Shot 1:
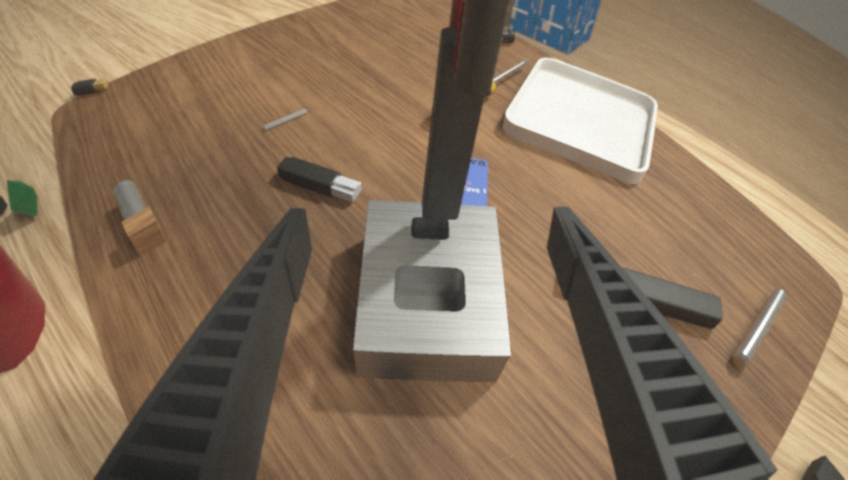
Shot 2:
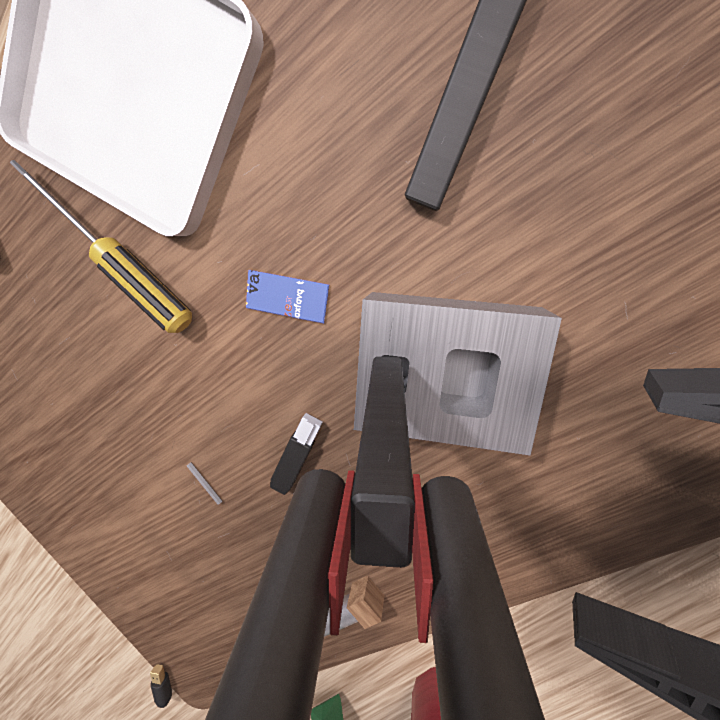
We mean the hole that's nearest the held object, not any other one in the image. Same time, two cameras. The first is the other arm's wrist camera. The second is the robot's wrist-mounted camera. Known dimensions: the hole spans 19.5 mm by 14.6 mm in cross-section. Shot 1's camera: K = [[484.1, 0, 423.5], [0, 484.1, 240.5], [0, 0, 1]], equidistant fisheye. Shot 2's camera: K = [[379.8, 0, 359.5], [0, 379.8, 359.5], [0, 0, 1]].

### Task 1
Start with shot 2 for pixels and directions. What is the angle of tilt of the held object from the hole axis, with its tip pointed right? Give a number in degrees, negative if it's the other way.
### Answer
-5
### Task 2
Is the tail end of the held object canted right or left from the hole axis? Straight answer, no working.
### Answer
Right
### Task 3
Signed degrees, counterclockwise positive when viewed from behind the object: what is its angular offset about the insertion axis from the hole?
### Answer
+3
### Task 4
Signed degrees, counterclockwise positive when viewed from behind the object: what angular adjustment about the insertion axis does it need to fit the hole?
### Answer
-3
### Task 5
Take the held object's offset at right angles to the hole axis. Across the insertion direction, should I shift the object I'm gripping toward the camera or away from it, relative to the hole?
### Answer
I should shift it away from the camera.
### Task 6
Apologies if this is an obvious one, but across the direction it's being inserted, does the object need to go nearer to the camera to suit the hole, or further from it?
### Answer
further
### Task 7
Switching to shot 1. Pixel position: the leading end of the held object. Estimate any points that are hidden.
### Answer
(439, 210)
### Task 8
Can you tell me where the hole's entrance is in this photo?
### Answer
(430, 228)
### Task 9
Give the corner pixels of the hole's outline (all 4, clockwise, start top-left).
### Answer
(411, 216), (448, 218), (449, 240), (410, 238)
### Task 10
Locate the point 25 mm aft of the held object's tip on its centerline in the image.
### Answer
(445, 177)
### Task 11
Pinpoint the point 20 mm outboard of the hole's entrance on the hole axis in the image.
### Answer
(433, 201)
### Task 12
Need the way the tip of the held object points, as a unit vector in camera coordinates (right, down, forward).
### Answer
[-0.07, 0.54, 0.84]
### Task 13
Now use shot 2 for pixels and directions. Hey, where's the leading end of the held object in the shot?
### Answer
(386, 374)
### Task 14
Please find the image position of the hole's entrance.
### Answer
(392, 375)
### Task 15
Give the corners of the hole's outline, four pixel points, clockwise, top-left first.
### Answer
(379, 354), (410, 357), (405, 395), (376, 391)
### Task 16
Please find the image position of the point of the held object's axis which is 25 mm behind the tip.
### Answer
(386, 395)
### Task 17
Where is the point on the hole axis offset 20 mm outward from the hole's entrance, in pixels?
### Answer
(388, 389)
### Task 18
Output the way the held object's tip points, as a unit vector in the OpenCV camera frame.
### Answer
[0.08, -0.29, 0.95]
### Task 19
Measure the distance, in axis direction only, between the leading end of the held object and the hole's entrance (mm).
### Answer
11.6
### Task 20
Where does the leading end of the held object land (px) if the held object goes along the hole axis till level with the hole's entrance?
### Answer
(389, 367)
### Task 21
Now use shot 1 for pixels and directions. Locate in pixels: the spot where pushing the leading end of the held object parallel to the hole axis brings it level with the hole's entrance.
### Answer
(437, 225)
